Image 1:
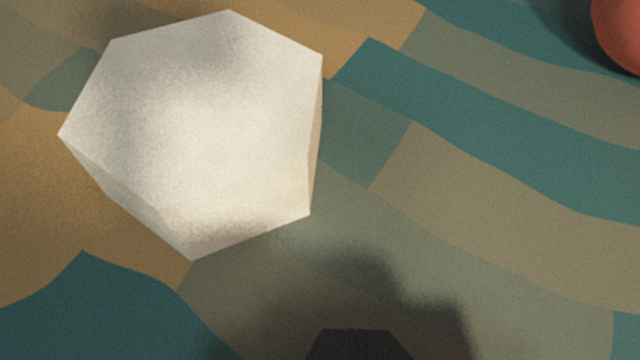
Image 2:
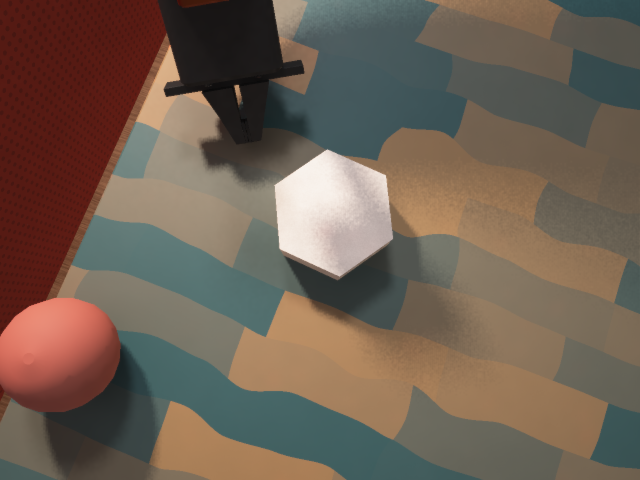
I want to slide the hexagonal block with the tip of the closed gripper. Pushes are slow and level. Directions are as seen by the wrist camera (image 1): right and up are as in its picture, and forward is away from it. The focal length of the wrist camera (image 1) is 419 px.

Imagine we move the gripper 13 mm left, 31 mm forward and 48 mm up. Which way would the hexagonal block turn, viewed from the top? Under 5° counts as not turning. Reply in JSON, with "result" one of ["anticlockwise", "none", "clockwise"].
{"result": "anticlockwise"}

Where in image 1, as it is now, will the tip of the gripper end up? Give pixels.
(309, 171)

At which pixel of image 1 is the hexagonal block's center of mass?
(211, 128)

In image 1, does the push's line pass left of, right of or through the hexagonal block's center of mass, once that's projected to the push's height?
Right of it

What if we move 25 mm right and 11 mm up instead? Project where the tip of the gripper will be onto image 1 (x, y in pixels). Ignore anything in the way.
(441, 300)

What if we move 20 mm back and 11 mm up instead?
(361, 322)
